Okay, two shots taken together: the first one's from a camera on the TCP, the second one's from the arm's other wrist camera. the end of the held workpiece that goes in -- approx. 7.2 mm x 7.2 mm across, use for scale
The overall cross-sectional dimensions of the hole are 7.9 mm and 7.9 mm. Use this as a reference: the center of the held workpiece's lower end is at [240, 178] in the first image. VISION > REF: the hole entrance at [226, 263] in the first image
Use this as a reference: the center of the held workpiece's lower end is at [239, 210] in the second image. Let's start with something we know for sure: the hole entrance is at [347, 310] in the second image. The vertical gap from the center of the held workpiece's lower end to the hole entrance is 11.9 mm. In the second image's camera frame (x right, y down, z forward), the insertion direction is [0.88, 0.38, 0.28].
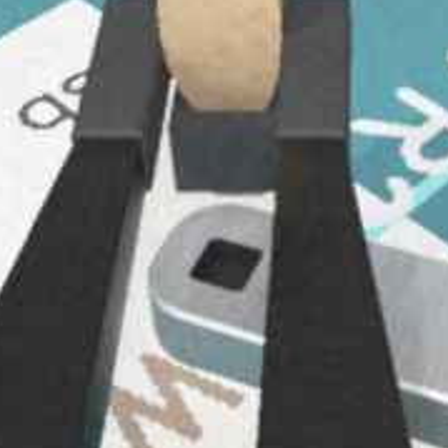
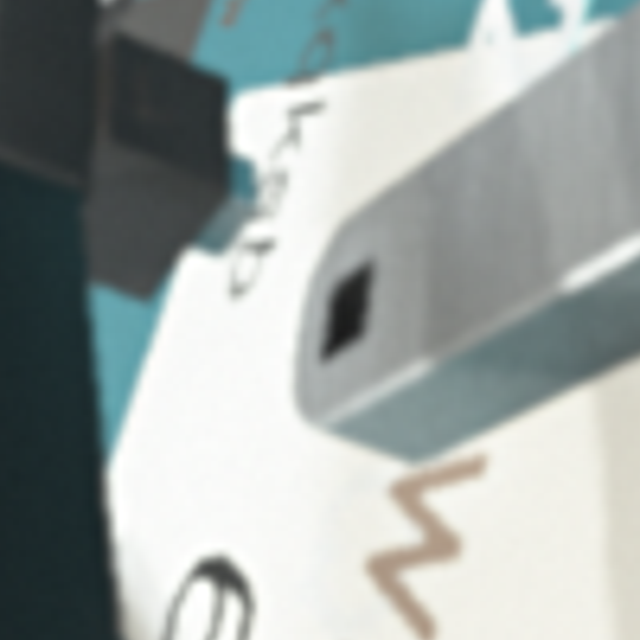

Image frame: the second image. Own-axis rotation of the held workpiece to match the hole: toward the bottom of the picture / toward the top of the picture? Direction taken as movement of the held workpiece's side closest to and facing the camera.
down
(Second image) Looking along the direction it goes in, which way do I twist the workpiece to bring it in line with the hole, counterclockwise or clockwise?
Twist it 21° clockwise.
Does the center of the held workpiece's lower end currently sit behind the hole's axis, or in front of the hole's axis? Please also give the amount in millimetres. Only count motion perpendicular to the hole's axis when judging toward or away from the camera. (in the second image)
2.2 mm behind
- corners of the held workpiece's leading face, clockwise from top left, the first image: [216, 159], [268, 159], [265, 197], [211, 197]
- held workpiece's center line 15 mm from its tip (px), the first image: [233, 94]
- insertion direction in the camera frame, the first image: [0.00, 0.79, 0.61]
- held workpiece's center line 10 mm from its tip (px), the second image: [138, 169]
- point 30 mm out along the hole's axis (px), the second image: [38, 188]
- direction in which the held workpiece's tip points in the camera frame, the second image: [0.88, 0.38, 0.28]
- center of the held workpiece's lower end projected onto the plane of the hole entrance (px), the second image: [356, 258]
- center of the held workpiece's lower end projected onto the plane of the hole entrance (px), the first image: [245, 238]
